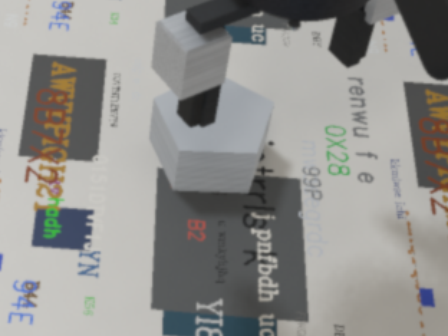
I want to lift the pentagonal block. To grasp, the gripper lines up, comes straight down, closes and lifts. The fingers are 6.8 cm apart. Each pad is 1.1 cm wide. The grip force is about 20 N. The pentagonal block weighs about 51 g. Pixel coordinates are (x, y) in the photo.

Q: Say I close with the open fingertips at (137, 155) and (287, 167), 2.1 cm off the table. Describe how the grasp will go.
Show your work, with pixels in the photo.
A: Way in: clear.
The fingers overlap it by 0.6 cm from their tips.
Width at the pads: 3.8 cm
Once gripped, the pads press on it about 20° from head-on.
Weight: about 51 g
Center of mass: (211, 134), 2.3 cm horizontally from the middle of where it's gripped
The pads can hold that.
Answer: It's held firmly, and lifts cleanly.
